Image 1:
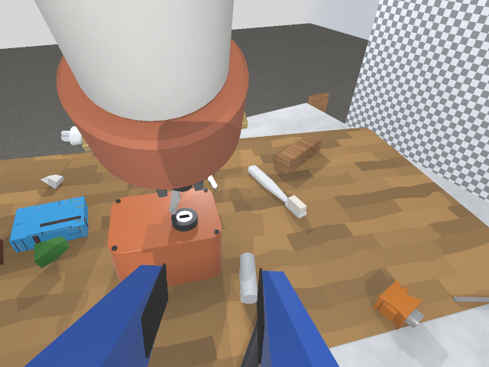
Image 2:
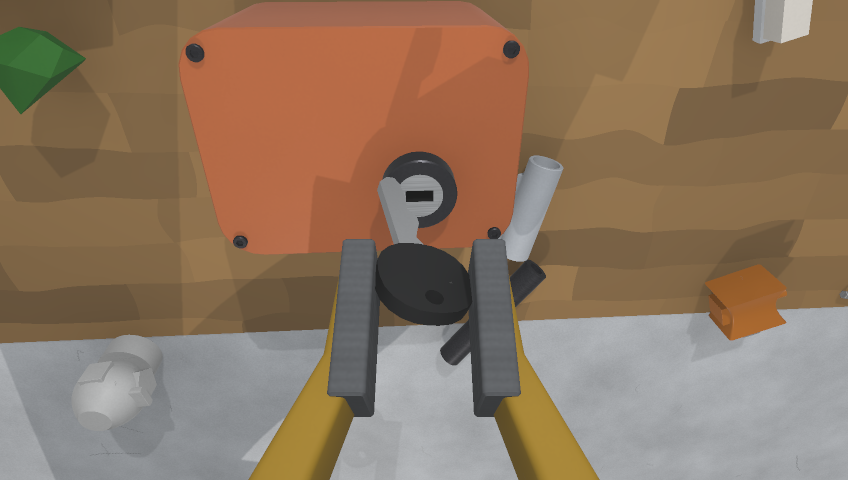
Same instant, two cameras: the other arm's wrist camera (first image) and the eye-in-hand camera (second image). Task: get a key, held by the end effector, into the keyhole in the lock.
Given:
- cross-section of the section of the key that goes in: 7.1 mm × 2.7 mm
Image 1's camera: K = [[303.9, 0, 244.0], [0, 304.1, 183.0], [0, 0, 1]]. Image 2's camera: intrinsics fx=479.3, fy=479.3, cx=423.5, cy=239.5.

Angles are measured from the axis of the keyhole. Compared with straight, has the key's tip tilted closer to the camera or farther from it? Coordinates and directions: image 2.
Closer to the camera.
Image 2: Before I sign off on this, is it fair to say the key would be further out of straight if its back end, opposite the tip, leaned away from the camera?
Yes
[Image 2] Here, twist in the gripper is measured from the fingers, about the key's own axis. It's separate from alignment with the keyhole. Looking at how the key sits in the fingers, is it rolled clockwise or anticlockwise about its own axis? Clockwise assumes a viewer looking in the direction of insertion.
Clockwise
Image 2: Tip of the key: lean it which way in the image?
Right
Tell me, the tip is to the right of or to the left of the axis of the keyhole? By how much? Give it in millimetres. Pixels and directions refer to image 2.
Left, 8.1 mm
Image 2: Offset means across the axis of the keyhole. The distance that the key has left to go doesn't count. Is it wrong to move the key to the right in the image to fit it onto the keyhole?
No
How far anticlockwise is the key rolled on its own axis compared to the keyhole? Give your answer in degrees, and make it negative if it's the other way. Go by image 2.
-17.2
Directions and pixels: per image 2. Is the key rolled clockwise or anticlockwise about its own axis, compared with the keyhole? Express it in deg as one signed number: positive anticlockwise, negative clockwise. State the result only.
-17.2
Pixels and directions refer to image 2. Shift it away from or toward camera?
Away
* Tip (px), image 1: [173, 213]
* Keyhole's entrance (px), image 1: [184, 216]
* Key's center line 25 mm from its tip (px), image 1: [176, 192]
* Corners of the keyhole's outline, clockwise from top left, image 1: [179, 215], [188, 214], [189, 217], [179, 218]
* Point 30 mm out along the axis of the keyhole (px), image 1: [181, 187]
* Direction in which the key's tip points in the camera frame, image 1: [-0.26, 0.70, 0.66]
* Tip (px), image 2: [389, 181]
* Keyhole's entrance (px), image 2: [419, 196]
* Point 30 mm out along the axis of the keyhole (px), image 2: [427, 257]
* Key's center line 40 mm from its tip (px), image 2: [425, 285]
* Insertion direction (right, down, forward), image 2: [-0.07, -0.53, 0.84]
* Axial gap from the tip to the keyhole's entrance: 0.5 mm
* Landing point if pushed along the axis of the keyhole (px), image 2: [389, 180]
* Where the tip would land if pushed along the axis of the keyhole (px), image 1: [173, 213]
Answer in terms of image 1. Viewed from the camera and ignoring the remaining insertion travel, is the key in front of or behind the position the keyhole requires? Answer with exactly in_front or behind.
behind
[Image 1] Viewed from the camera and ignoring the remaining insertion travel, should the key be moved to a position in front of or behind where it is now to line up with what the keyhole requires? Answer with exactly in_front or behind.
in_front
